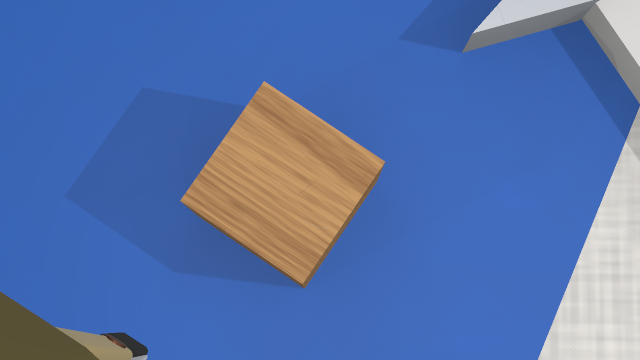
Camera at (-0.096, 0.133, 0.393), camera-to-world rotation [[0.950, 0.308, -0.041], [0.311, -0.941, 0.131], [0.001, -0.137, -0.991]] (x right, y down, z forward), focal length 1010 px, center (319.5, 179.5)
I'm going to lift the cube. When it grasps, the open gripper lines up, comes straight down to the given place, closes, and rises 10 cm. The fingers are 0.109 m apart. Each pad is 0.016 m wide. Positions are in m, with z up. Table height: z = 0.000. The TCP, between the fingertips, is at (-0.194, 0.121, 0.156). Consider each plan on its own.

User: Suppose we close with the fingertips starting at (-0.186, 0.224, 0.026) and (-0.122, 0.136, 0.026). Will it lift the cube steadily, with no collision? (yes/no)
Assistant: no

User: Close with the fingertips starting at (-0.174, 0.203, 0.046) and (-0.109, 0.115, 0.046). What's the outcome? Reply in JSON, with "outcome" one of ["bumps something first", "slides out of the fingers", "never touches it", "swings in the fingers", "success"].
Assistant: {"outcome": "slides out of the fingers"}

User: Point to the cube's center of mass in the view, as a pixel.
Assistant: (285, 190)
